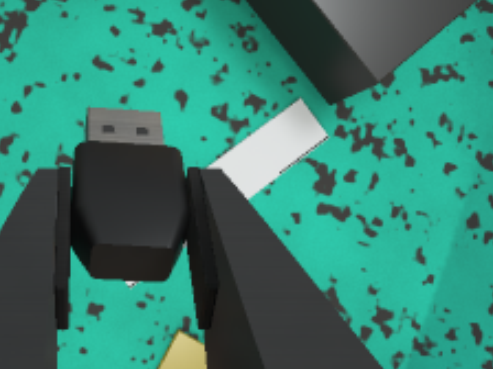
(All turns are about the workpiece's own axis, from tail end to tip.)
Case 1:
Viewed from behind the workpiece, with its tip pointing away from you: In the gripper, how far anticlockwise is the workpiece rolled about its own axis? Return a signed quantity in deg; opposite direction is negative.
-5
